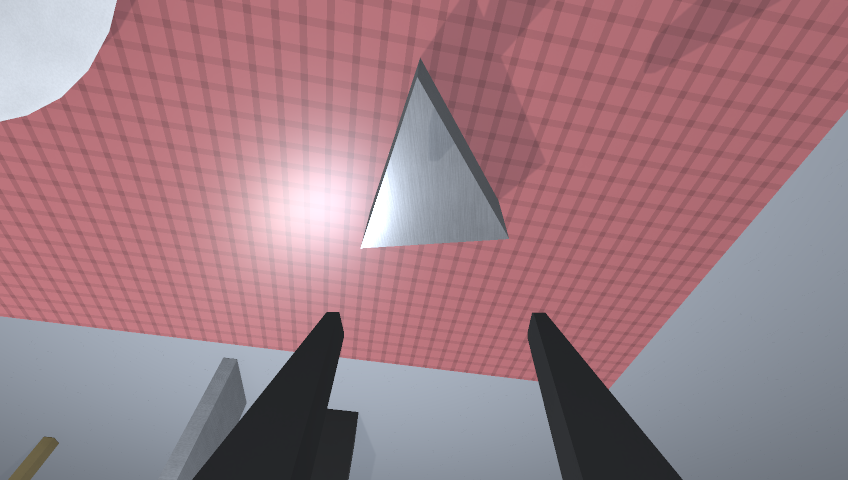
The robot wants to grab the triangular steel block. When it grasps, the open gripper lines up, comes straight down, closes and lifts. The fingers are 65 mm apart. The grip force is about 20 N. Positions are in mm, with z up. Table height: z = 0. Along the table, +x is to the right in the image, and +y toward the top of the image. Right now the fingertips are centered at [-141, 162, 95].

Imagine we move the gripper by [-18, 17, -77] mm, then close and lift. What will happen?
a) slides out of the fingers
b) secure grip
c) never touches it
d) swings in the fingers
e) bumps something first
e
